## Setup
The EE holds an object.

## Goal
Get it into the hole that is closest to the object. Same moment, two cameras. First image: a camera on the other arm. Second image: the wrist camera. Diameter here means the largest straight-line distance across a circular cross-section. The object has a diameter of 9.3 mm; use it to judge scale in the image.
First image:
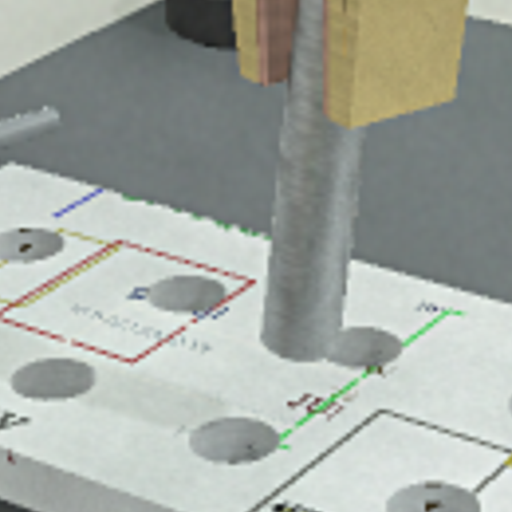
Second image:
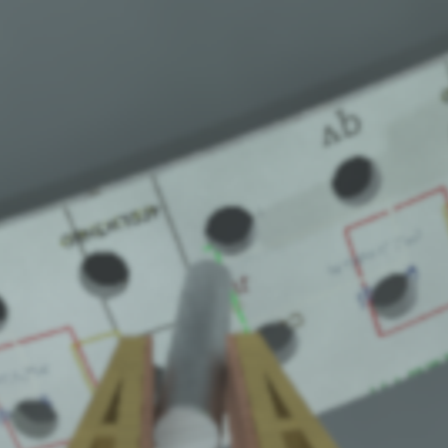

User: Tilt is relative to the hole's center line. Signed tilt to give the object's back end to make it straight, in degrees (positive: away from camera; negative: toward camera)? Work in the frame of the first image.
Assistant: +3°
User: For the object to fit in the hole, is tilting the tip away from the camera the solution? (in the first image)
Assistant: No
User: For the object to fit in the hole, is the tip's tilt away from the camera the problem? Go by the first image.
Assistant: Yes
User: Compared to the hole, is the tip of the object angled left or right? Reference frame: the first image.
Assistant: Left.
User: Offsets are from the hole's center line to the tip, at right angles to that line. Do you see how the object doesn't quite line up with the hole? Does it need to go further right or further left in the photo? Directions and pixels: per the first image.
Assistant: It needs to go further left.
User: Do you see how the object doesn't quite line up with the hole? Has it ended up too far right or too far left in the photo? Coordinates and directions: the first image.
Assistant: It's ended up too far right.
